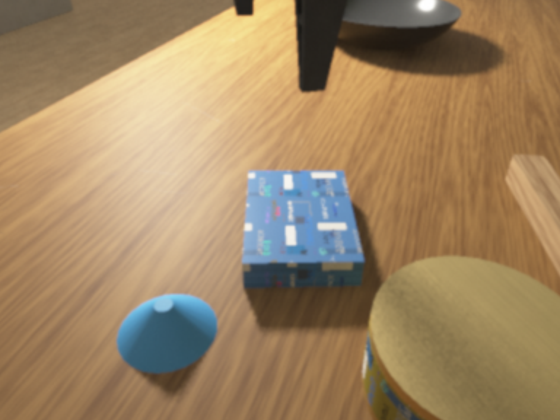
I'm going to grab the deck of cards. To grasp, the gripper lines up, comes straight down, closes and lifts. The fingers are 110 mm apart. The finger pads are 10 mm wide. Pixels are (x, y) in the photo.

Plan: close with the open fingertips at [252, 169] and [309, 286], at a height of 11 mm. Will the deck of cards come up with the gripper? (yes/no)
yes
